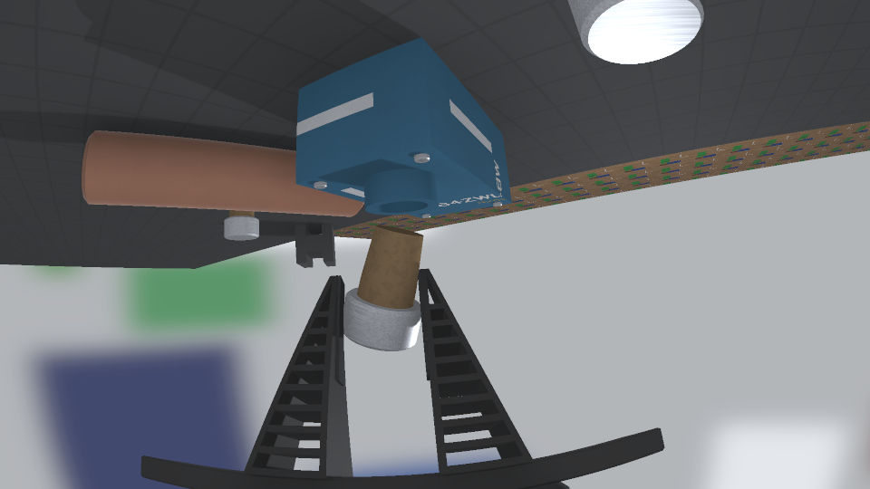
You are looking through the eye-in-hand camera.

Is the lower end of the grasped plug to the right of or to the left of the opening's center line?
Left
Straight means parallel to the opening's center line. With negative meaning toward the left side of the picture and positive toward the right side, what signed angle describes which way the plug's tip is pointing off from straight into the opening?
+16°
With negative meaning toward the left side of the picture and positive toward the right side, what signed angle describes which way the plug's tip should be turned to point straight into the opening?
-16°
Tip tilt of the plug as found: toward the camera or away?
As found, the tip is tilted 14° toward the camera.
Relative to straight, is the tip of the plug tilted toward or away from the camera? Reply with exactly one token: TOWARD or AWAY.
TOWARD
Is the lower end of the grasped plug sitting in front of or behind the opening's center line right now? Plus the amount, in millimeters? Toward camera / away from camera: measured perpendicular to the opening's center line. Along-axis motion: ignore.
In front, 13 mm
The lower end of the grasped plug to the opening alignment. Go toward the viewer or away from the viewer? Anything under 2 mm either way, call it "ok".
Away
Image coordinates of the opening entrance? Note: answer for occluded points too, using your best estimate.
(402,207)
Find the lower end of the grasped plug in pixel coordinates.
(399,230)
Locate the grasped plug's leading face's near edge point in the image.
(397,232)
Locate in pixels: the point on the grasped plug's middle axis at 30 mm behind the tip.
(378,331)
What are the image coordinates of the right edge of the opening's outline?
(428,205)
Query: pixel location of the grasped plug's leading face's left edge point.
(375,225)
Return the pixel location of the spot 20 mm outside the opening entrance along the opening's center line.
(406,271)
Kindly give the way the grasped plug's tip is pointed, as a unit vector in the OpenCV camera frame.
[0.22, -0.97, -0.11]
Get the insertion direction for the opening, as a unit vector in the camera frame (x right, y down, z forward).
[-0.08, -0.99, 0.11]
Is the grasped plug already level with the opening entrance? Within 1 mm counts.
No
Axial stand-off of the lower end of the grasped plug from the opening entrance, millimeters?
9 mm
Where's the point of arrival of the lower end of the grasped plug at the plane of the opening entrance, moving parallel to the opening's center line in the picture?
(397,197)
